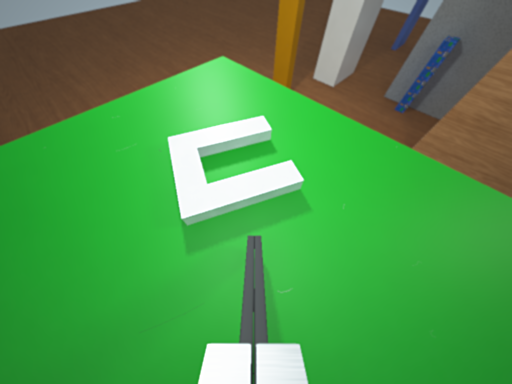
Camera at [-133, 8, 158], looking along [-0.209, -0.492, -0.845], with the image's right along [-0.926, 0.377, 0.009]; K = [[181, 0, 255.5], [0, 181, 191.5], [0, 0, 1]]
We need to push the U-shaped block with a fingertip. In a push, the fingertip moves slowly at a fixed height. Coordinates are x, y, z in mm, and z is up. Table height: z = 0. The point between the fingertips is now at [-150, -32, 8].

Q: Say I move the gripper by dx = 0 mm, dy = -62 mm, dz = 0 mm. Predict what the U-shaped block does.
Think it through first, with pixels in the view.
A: The push goes from [254, 244] to [230, 186].
In the view, it goes mostly up.
The center of mass is at [223, 164].
The push's line passes through the center of mass.
Pushing up, through the center of mass, slides it with almost no turn.
Answer: It slides along with almost no turn.

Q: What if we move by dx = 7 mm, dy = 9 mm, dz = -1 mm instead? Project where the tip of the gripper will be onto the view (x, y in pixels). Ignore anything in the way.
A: [250, 257]
